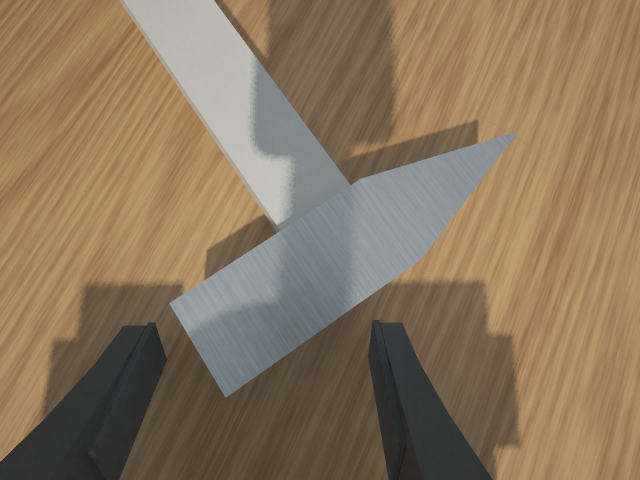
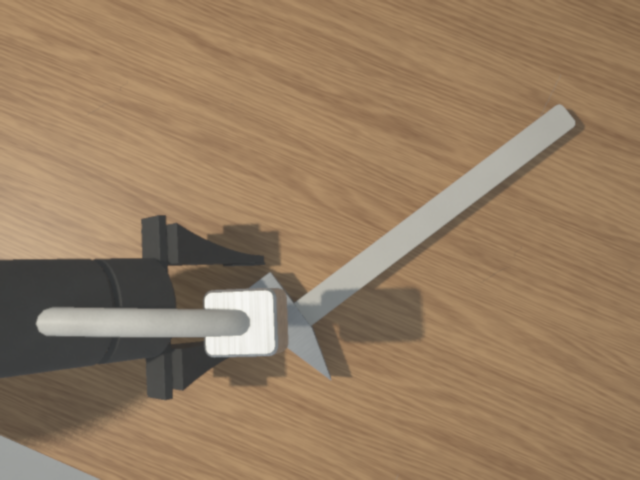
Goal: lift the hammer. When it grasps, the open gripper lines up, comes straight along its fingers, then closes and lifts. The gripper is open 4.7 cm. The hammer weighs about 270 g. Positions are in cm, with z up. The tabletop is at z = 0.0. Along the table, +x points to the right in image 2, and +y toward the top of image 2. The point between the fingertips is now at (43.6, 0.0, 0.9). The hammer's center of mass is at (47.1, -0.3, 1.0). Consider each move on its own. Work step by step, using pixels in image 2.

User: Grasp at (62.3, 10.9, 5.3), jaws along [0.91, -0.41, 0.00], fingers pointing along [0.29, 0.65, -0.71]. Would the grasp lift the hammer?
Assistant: Open fingertips: (515, 115) and (583, 144)
Their height above the table: 5.3 cm
Way in: clear.
Between the pads: nothing. They close 4.6 cm short of it.
Answer: No

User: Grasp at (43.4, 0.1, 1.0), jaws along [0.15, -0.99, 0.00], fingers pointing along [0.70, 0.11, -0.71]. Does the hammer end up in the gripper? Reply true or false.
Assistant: Open fingertips: (253, 264) and (263, 331)
Their height above the table: 1.0 cm
Way in: clear.
The fingers overlap it by 1.2 cm from their tips.
They meet a corner or a slope.
That's too steep for friction to hold.
Answer: false

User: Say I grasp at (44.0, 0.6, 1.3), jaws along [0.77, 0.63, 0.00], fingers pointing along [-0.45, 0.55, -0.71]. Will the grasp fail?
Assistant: Open fingertips: (240, 313) and (293, 269)
Their height above the table: 1.3 cm
Way in: clear.
The fingers overlap it by 1.8 cm from their tips.
Width at the pads: 2.1 cm
Once gripped, the pads press on it head-on.
Weight: about 270 g
Center of mass: (311, 303)
The pads can hold that.
Answer: No
